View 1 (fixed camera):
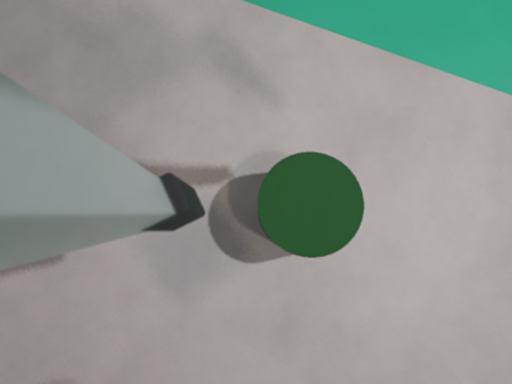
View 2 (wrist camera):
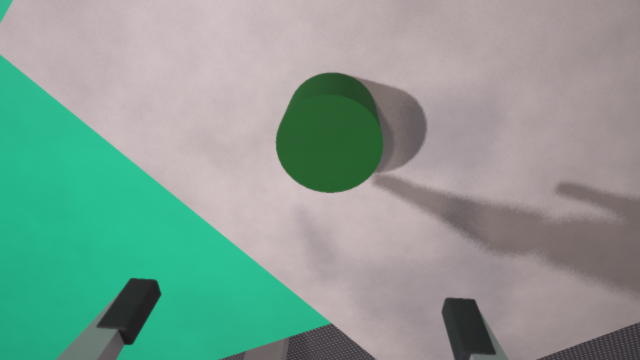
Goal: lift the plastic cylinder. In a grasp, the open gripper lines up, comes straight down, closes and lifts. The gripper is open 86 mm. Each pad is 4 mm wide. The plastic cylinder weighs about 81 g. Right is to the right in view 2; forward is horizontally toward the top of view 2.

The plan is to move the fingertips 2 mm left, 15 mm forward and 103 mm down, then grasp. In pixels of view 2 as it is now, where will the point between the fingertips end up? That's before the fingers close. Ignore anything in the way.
(316, 123)

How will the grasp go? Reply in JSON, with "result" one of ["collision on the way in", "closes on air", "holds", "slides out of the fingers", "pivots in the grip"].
{"result": "holds"}

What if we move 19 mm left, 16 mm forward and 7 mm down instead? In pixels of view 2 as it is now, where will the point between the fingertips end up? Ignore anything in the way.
(237, 235)

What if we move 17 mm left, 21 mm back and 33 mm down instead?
(268, 265)

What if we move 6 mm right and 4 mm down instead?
(319, 285)

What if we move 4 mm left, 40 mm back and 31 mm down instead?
(299, 302)

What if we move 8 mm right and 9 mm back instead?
(324, 315)

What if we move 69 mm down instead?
(315, 180)
